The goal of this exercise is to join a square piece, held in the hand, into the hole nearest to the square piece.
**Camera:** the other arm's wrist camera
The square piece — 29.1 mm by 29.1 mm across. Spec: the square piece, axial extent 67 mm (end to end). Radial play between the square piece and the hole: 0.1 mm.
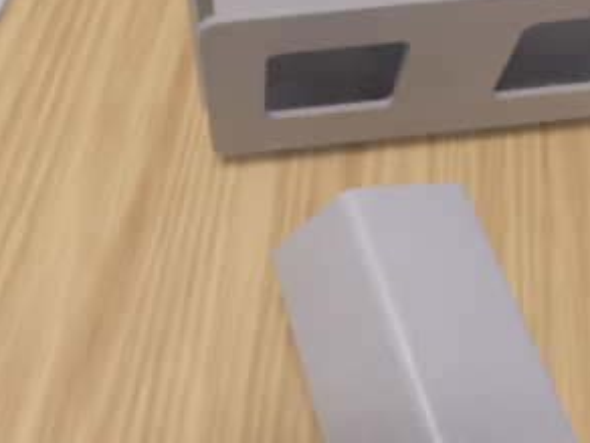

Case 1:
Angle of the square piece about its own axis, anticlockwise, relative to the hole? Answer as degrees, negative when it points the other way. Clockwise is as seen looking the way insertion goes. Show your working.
Across its tip, its midline runs from (302, 225) to (422, 214)
Matched to the hole, that would run from (291, 240) to (437, 199)
So it's rolled about 29° clockwise
Answer: -29
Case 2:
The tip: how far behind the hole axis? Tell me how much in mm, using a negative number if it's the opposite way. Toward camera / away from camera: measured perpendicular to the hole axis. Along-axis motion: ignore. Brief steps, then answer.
Tip at (365, 219), hole at (333, 82)
Gap along the axis ≈ 29.9 mm
Pushed straight in, it lands at (337, 79)
Its miss has a component of 2.8 px toward the viewer
Scale that way ≈ 2.17 px/mm
Offset = 2.8 / 2.17 = 1.3 mm
Answer: -1.3
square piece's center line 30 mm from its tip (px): (427, 390)
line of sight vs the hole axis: 63 degrees
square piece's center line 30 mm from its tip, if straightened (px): (400, 396)
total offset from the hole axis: 1.6 mm
